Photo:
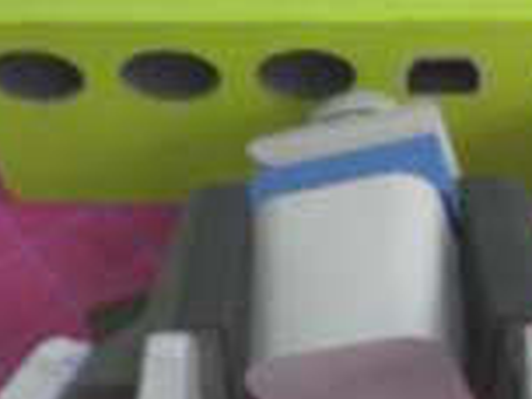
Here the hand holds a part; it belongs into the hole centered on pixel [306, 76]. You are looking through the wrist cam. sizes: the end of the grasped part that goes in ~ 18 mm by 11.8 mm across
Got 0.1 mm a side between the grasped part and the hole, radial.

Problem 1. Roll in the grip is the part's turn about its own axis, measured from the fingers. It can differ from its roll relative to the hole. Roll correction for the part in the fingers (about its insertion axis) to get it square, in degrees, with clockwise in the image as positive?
16°

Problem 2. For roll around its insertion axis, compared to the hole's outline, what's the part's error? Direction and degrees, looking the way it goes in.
Counterclockwise 16°

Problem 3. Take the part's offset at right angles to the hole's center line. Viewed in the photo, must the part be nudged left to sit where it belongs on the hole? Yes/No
Yes

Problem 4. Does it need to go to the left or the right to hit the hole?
left

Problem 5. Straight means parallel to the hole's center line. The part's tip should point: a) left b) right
b

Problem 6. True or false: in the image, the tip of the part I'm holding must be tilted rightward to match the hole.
True

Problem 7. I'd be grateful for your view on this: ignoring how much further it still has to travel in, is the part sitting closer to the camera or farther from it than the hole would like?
farther

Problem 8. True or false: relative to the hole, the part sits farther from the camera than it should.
True

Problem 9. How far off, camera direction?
3.5 mm too far from the camera.
